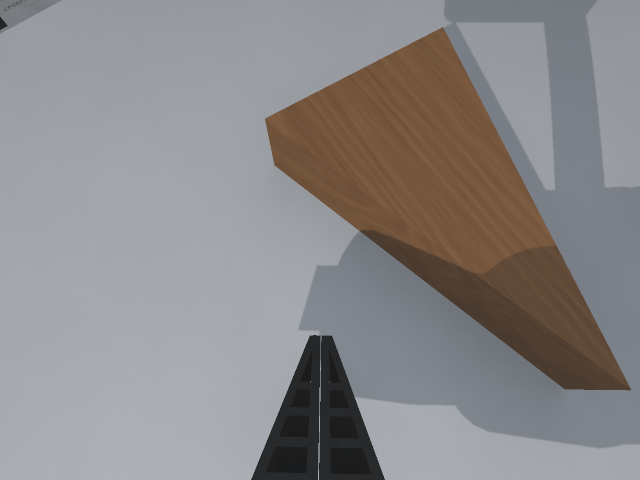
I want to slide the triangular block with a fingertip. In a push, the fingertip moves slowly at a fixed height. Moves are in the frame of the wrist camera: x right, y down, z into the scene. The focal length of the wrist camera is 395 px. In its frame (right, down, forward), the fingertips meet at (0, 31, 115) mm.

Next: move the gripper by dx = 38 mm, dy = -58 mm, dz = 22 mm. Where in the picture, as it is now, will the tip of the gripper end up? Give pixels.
(429, 161)

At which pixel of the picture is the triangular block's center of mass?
(420, 179)

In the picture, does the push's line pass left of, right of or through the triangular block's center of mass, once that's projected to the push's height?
Through it

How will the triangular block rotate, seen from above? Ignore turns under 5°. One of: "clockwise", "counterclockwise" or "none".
none
